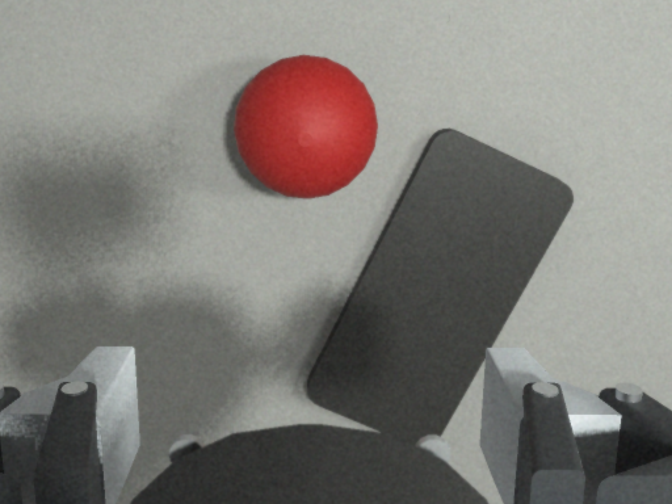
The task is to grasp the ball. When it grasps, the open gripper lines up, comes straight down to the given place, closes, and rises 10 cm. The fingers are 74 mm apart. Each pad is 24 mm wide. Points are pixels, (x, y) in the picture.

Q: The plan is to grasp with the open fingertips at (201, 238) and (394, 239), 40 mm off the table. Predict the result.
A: The fingers miss it, and close on air.
